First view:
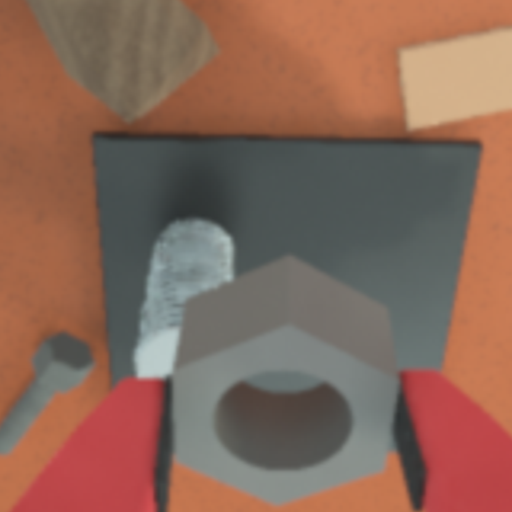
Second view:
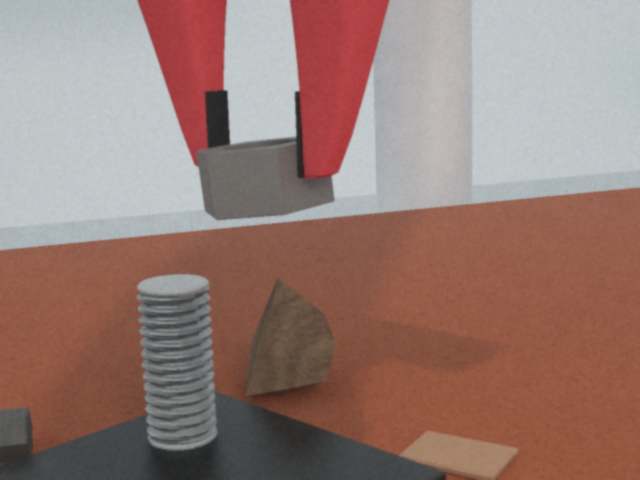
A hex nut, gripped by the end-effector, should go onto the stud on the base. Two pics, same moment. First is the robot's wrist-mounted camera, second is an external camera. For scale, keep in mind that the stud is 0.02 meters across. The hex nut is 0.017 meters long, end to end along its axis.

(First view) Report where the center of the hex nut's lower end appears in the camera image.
[284, 346]
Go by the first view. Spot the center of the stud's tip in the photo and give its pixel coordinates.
[184, 367]
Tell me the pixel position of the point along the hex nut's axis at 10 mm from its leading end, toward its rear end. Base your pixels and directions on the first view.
[283, 389]
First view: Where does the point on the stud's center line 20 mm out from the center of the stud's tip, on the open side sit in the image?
[178, 440]
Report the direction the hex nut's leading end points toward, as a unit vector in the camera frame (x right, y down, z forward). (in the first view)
[0.01, -0.52, 0.85]
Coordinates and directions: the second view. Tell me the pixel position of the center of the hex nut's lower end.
[268, 207]
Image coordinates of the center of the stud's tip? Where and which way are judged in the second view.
[172, 282]
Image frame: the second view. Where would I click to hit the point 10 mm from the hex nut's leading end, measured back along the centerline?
[263, 170]
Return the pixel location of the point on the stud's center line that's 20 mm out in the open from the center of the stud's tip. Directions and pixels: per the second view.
[168, 209]
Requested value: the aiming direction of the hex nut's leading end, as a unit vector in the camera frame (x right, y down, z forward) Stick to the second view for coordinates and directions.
[0.12, 0.98, 0.18]
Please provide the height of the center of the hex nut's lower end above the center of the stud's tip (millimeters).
20 mm
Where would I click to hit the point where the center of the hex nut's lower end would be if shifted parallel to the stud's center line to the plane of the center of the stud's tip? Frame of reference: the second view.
[271, 277]
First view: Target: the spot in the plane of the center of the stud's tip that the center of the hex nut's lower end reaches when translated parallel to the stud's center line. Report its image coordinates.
[278, 282]
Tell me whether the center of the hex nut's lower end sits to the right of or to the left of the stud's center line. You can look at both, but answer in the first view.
right
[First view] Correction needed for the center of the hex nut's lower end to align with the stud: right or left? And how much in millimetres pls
left, 18 mm
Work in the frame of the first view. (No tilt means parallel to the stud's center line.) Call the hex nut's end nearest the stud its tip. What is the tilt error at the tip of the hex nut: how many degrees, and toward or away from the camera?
3° toward the camera
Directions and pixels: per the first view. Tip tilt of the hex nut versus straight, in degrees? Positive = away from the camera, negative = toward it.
-3°
